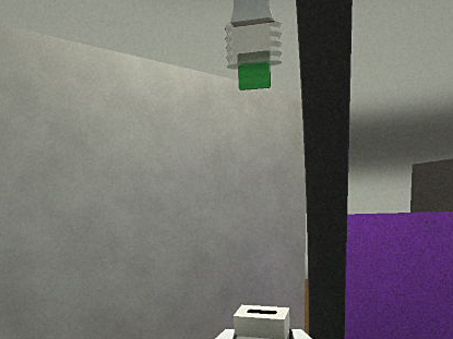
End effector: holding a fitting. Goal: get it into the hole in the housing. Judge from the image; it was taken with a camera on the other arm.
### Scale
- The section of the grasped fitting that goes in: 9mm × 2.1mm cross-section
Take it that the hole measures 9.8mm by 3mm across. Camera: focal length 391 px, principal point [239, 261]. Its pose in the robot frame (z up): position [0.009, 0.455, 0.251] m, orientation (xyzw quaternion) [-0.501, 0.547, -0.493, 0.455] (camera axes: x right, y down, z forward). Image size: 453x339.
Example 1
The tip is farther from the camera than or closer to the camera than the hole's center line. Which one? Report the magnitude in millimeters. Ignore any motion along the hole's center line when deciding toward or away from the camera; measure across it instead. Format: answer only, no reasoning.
4.3 mm closer
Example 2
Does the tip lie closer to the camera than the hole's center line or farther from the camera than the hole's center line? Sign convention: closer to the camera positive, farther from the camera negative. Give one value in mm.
4.3
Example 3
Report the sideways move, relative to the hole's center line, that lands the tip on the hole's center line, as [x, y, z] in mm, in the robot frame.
[4.2, -0.5, 0.7]
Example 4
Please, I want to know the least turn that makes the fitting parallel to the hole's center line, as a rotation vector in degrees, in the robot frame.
[0, 0, 0]
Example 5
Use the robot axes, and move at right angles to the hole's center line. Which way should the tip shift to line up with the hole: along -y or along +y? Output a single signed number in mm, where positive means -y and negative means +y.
0.5
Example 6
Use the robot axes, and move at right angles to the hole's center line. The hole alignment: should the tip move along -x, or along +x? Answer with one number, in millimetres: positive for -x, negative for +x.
-4.2
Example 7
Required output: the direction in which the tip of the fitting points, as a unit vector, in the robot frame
[0.16, -0.06, -0.99]
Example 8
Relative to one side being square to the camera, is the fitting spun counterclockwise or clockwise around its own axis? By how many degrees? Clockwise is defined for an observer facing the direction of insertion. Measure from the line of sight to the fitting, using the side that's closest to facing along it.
11° clockwise
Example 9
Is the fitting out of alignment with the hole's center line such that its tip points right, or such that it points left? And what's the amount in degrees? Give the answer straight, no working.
0°
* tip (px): [254, 88]
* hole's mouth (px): [261, 311]
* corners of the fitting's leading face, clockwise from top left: [239, 89], [269, 86], [270, 87], [240, 90]
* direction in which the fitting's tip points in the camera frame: [0.05, 0.97, 0.26]
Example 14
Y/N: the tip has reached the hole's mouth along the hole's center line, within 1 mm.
no
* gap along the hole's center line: 69.7 mm
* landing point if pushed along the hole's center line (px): [262, 316]
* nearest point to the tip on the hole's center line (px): [254, 91]
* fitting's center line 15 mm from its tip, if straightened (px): [252, 29]
